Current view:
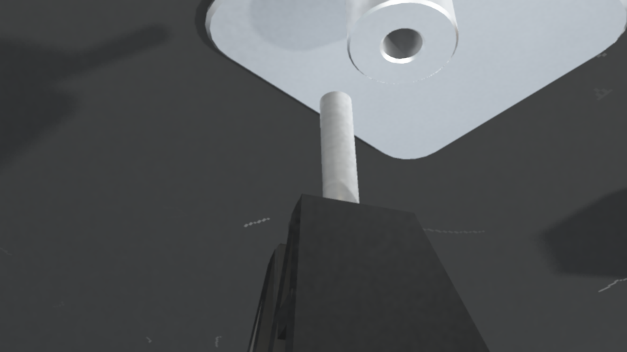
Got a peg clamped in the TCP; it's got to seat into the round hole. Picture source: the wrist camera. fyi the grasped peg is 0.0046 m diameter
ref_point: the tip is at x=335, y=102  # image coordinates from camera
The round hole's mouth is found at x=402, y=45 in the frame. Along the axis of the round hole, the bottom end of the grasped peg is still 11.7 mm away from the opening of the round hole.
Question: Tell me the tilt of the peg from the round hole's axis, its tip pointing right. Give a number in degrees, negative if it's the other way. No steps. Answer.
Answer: -1
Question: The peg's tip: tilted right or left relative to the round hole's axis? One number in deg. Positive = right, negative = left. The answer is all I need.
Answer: -1
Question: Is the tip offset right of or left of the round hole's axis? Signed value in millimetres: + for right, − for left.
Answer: -11
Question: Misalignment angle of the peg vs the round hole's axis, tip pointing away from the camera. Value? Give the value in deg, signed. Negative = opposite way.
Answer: -1
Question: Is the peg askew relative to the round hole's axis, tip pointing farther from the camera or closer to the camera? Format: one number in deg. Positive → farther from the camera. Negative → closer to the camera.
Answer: -1
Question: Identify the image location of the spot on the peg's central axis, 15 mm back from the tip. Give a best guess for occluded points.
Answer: x=340, y=187
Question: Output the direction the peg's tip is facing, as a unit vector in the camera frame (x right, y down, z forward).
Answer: [-0.03, -0.81, 0.59]
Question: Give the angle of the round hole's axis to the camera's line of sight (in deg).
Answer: 42 degrees
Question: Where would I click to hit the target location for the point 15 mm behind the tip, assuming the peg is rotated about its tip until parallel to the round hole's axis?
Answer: x=337, y=186
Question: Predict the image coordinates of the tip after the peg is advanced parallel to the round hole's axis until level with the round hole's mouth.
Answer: x=334, y=47
